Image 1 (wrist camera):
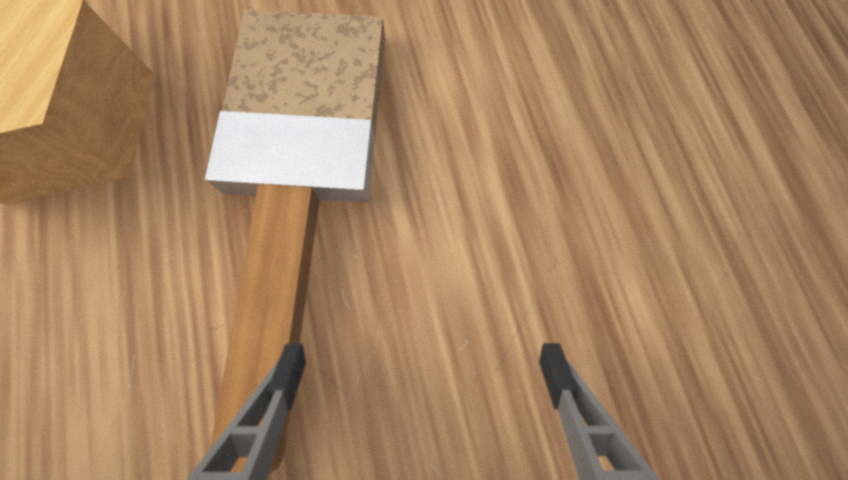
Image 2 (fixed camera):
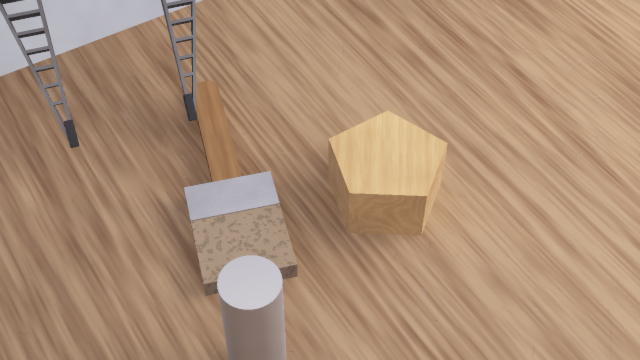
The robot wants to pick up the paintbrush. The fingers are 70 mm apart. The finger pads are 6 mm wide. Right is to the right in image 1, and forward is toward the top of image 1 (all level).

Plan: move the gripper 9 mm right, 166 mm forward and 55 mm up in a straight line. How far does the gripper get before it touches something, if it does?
About 168 mm
